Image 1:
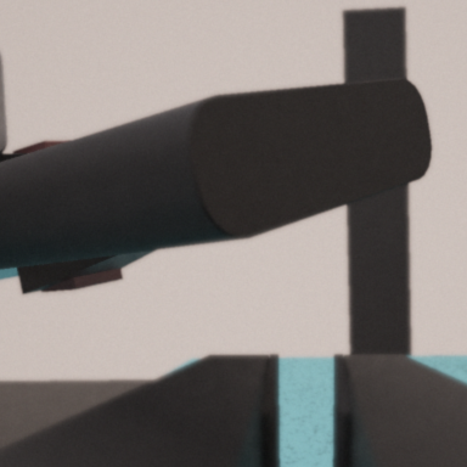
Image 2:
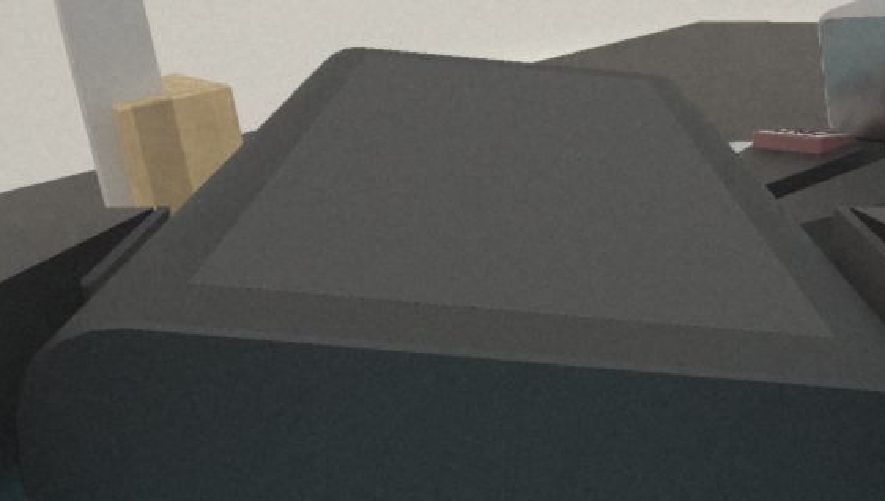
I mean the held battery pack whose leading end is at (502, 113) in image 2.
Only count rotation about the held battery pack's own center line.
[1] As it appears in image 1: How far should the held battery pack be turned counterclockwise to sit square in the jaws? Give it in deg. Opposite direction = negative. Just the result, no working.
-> -5
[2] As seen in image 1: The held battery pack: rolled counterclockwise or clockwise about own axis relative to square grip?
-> counterclockwise
